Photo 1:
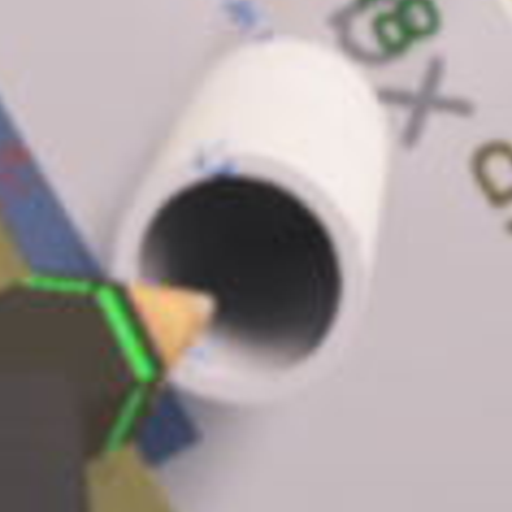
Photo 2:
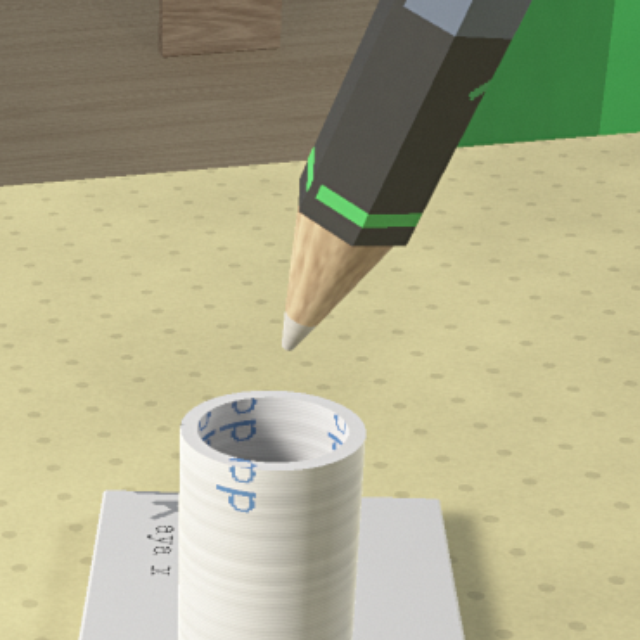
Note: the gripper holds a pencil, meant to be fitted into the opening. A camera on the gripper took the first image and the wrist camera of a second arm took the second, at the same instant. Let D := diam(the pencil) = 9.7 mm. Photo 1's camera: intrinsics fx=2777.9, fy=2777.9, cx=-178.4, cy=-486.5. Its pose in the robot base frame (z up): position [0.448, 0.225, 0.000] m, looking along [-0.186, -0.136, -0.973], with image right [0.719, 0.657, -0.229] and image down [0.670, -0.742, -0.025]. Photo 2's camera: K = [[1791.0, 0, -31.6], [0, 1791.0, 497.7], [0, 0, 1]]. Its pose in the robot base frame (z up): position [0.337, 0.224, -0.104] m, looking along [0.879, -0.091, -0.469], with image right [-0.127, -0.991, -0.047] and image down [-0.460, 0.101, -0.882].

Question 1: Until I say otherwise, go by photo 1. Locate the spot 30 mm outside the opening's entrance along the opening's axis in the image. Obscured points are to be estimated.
(187, 424)
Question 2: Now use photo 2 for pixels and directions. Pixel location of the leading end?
(287, 346)
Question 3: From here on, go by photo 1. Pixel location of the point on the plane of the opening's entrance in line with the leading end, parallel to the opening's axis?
(218, 273)
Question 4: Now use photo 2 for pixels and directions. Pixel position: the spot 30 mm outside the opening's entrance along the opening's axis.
(285, 64)
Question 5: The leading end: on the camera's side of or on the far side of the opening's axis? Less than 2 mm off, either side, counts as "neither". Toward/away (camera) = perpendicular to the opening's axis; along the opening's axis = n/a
neither
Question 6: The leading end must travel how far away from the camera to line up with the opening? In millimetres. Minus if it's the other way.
0.7
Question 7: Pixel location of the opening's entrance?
(272, 428)
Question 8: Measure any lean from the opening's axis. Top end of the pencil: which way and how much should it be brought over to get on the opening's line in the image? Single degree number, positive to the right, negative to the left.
-19.2°
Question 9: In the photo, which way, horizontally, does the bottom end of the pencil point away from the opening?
Left
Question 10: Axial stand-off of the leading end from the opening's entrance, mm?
7.6 mm
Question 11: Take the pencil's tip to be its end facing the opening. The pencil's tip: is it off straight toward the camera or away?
Away, by 12.3°.
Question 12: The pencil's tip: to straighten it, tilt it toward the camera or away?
Toward, by 12.3°.
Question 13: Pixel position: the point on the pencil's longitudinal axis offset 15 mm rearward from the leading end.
(361, 192)
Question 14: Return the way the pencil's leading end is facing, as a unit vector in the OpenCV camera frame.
[-0.25, 0.71, 0.66]
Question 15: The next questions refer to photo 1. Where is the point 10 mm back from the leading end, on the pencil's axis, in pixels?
(118, 342)
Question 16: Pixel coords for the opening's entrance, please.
(238, 276)
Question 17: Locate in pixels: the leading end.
(206, 305)
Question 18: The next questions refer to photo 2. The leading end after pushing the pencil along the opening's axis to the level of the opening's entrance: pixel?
(284, 433)
